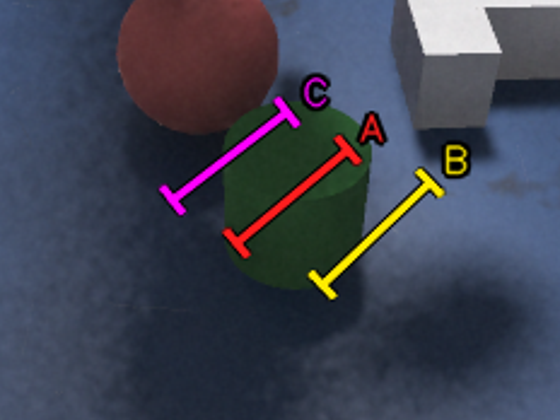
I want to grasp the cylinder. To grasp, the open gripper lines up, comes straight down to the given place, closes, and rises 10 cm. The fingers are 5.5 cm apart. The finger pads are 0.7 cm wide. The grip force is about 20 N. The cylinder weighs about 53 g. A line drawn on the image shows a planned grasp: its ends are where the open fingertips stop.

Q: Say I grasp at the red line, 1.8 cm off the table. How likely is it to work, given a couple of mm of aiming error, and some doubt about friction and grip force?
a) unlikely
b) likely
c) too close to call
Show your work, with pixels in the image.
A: Open fingertips: [236, 243] and [347, 149]
Way in: clear.
The fingers overlap it by 2.0 cm from their tips.
Width at the pads: 4.3 cm
Once gripped, the pads press on it head-on.
Weight: about 53 g
Center of mass: [295, 194], 0.1 cm horizontally from the middle of where it's gripped
The pads can hold that.
Answer: b
